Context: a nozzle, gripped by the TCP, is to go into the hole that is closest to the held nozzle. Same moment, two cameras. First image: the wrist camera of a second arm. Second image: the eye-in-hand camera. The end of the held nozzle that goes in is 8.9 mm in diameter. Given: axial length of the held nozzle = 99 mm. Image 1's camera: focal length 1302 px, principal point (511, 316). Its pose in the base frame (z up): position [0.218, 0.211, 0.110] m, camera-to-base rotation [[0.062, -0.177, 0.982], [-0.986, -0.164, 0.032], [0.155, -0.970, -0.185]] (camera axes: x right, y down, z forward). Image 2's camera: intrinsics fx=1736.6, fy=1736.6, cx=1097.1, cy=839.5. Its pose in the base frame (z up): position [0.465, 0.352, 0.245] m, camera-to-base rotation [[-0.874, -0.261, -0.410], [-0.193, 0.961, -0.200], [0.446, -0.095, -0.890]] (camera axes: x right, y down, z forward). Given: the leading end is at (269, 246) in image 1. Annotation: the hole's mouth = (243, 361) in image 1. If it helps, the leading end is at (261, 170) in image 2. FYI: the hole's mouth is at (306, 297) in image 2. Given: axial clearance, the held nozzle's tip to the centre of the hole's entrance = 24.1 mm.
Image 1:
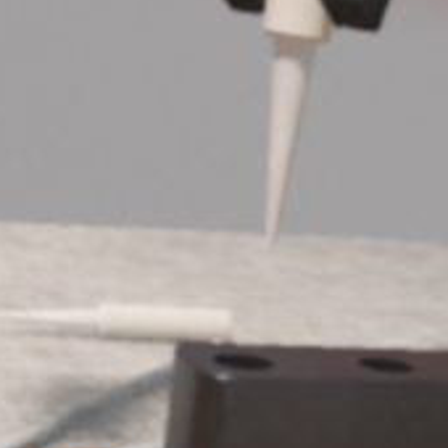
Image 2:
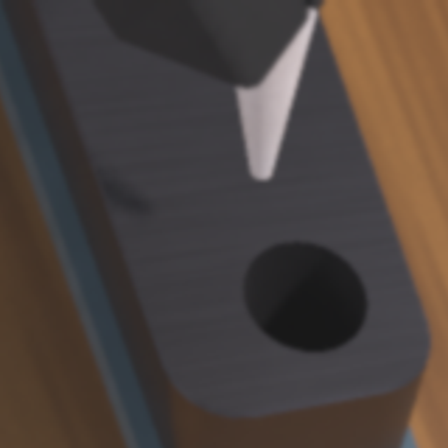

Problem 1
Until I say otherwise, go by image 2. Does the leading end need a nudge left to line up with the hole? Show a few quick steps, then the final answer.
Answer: Leading end at (261, 170), hole at (306, 297)
Gap along the axis ≈ 24.1 mm
Pushed straight in, it lands at (257, 267)
Its miss has a component of 51.3 px left
Scale that way ≈ 10.25 px/mm
Offset = 51.3 / 10.25 = 5.0 mm
Final answer: no

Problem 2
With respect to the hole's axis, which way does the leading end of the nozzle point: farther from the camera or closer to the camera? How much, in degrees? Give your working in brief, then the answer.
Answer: If it were straight, the nozzle would be seen about 25° from end-on
It's seen about 25° from end-on
Its back end leans 25 - 25 = 0°
Final answer: 0 degrees

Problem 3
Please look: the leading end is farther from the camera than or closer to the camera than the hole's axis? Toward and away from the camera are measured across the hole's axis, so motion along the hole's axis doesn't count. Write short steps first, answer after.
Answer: Image 2: leading end at (261, 170), hole at (306, 297)
Image 1: leading end at (269, 246), hole at (243, 361)
Let g be the gap along the axis, d the offset away from image 2's camera, and s the offset to the right in image 2
s ≈ -5.0 mm
In image 2 it looks 10.8 mm out along the axis: 0.37 g + 0.93 d + 0.03 s = 10.8
In image 1 it looks 24.5 mm out along the axis: 0.97 g - 0.01 d - 0.25 s = 24.5
Solving: g = 24.0 mm, d = 2.2 mm
Final answer: farther
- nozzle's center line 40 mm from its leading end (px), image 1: (294, 52)
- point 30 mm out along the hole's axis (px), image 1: (260, 219)
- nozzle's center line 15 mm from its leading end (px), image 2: (264, 95)
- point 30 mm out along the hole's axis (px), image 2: (319, 178)
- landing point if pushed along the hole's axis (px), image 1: (256, 357)
